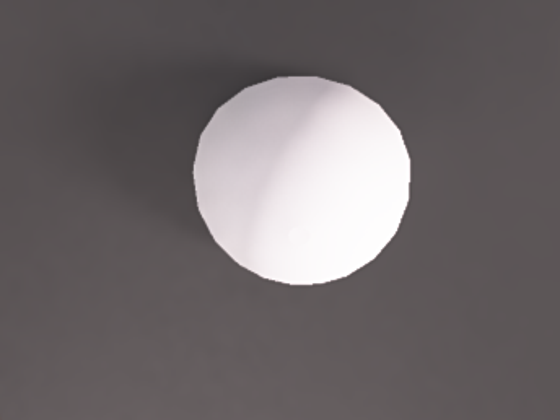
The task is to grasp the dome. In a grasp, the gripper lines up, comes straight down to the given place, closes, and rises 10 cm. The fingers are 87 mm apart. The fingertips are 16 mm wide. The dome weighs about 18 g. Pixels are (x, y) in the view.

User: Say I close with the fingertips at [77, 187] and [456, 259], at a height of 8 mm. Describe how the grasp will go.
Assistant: It's held firmly, and lifts cleanly.
